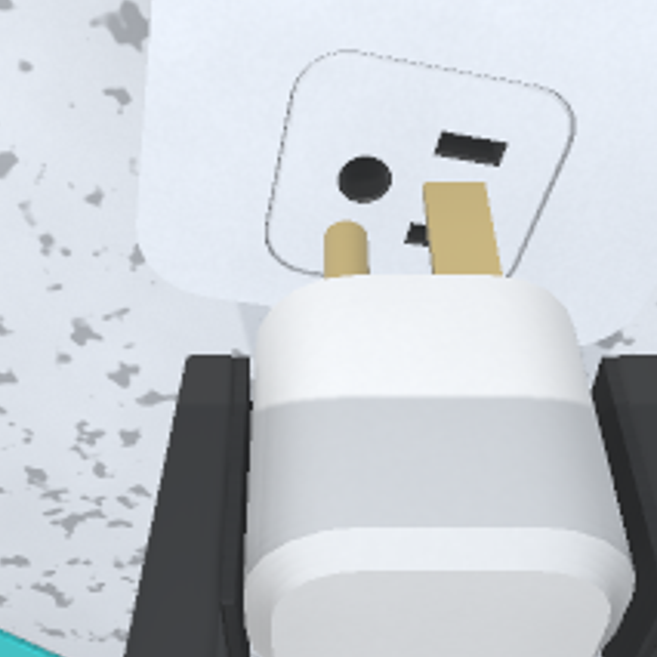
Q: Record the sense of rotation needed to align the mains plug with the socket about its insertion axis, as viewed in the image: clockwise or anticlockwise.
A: clockwise
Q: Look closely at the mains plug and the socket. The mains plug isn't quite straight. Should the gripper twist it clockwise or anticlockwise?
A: clockwise
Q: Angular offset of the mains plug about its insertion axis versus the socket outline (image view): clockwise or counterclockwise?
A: counterclockwise
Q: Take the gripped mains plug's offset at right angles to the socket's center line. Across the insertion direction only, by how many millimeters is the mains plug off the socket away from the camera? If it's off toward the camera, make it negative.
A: -3.2 mm
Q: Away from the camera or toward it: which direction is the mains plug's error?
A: Toward the camera.
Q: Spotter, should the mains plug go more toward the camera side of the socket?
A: No
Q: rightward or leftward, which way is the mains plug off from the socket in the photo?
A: leftward
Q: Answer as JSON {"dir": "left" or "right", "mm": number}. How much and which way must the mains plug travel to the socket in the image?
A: {"dir": "right", "mm": 2.0}
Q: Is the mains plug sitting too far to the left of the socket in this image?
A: Yes
